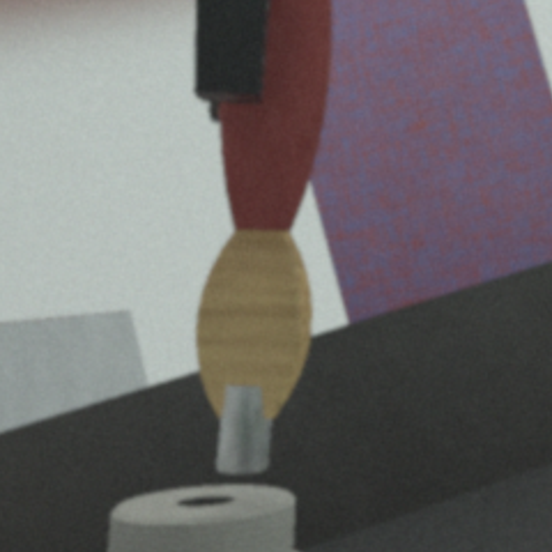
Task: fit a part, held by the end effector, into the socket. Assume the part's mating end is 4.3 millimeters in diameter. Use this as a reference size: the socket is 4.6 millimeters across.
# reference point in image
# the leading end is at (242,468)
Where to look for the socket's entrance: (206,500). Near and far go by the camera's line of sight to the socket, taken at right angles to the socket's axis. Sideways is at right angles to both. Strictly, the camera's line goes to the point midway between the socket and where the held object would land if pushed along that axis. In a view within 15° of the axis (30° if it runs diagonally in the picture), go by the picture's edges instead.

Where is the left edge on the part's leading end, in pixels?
(216,469)
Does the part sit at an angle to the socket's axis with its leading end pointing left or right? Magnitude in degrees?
1 degree left
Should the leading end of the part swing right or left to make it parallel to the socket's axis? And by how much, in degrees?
1 degree right
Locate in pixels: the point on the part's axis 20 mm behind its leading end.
(261,249)
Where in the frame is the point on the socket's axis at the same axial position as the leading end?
(208,470)
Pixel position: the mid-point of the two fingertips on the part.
(234,110)
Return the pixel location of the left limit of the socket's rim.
(178,502)
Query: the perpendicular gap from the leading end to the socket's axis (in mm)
2.9
